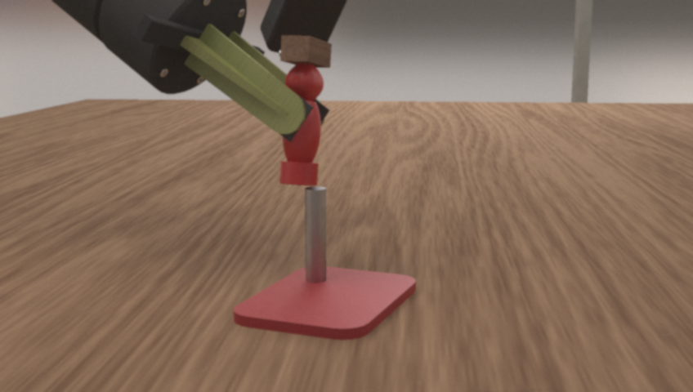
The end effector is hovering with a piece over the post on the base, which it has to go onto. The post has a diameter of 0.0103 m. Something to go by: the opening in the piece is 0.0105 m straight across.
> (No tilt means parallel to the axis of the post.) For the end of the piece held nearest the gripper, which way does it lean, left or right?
right
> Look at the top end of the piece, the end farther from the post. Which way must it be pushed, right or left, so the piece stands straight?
Left
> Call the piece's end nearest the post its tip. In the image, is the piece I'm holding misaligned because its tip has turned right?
No
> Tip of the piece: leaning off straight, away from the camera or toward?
Toward
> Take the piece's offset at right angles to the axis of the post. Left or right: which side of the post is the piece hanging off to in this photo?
left
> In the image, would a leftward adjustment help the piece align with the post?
No
